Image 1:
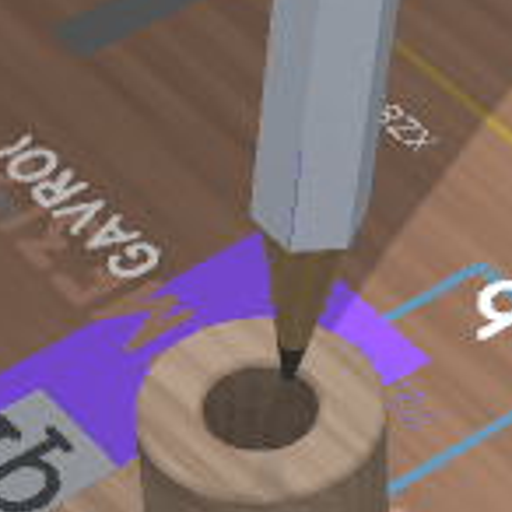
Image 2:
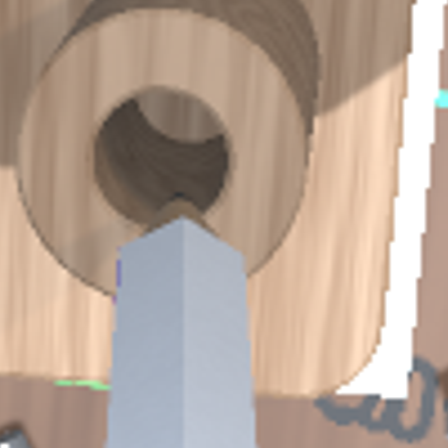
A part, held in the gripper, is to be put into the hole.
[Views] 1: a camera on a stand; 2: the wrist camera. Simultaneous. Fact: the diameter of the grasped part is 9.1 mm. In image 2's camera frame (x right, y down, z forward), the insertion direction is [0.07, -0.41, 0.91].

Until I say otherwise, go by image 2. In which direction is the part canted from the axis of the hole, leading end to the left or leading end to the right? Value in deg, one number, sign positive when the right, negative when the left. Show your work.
Leading end at (179, 198)
30 mm back along its center line: (179, 349)
If it were straight, that would be at (145, 298)
The difference has a component of 33.6 px to the right
At about 16.97 px/mm, that's 33.6 / 16.97 = 2.0 mm
Its back end leans asin(2.0 / 30) = 4° that way, so its leading end points to the left
Answer: -4
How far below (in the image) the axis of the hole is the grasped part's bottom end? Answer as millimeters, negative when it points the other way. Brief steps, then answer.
Leading end at (179, 198), hole at (160, 161)
Gap along the axis ≈ 3.4 mm
Pushed straight in, it lands at (182, 188)
Its miss has a component of 26.6 px toward the bottom of the picture
Scale that way ≈ 14.57 px/mm
Offset = 26.6 / 14.57 = 1.8 mm
Answer: 1.8
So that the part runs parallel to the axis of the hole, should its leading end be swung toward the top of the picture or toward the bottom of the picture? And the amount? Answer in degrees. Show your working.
Leading end at (179, 198)
30 mm back along its center line: (179, 349)
If it were straight, that would be at (145, 298)
The difference has a component of 51.1 px toward the bottom of the picture
At about 16.85 px/mm, that's 51.1 / 16.85 = 3.0 mm
Its back end leans asin(3.0 / 30) = 6° that way, so its leading end points toward the top of the picture
Answer: Down, 6 deg
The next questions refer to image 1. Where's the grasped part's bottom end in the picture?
(288, 377)
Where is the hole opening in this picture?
(260, 404)
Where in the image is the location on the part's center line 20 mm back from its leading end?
(310, 199)
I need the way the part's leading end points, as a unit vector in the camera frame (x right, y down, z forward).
[-0.11, 0.63, 0.77]
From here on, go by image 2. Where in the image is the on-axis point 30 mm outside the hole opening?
(123, 254)
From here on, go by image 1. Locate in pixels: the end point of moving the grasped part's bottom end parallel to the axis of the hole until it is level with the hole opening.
(289, 406)
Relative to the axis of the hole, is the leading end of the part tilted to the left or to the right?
Left
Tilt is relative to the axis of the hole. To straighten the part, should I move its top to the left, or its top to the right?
Top to the left
